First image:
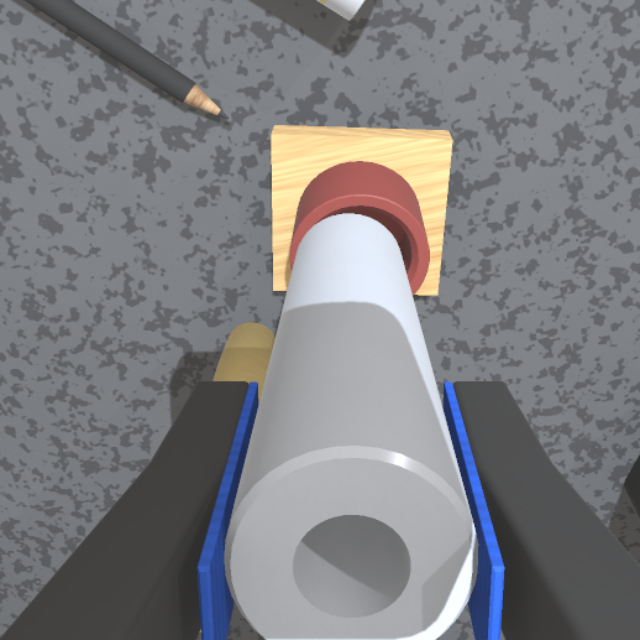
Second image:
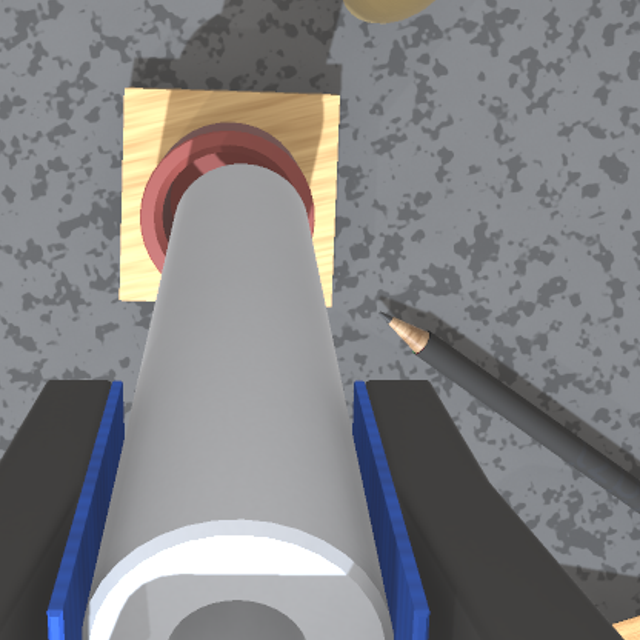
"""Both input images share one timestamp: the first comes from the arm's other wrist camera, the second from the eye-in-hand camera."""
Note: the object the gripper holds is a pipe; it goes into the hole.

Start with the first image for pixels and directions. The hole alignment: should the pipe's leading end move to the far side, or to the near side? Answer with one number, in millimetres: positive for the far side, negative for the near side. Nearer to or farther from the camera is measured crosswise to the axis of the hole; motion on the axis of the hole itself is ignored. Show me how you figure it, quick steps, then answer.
Tip at [348, 265], hole at [359, 259]
Gap along the axis ≈ 6.1 mm
Pushed straight in, it lands at [348, 255]
Its miss has a component of 3.3 px to the near side
Scale that way ≈ 2.74 px/mm
Offset = 3.3 / 2.74 = 1.2 mm
=> 1.2

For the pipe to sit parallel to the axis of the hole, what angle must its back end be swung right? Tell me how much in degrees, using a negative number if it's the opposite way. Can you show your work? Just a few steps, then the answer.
Tip at [348, 265]
50 mm back along its center line: [349, 337]
If it were straight, that would be at [348, 373]
The difference has a component of 1.9 px right
At about 4.24 px/mm, that's 1.9 / 4.24 = 0.4 mm
Its back end leans asin(0.4 / 50) = 0° that way
=> 0

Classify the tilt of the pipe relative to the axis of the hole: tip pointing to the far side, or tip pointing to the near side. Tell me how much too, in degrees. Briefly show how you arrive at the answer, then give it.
Tip at [348, 265]
50 mm back along its center line: [349, 337]
If it were straight, that would be at [348, 373]
The difference has a component of 33.2 px to the near side
At about 3.49 px/mm, that's 33.2 / 3.49 = 9.5 mm
Its back end leans asin(9.5 / 50) = 11° that way, so its tip points to the far side
=> 11° to the far side
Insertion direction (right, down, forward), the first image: [0.00, -0.36, 0.93]
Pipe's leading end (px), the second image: [241, 227]
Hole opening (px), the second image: [227, 218]
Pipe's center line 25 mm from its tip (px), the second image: [240, 272]
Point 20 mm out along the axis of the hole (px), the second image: [226, 235]
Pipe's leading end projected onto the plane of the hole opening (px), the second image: [241, 222]

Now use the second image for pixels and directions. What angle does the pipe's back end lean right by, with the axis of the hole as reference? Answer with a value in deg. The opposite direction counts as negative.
0
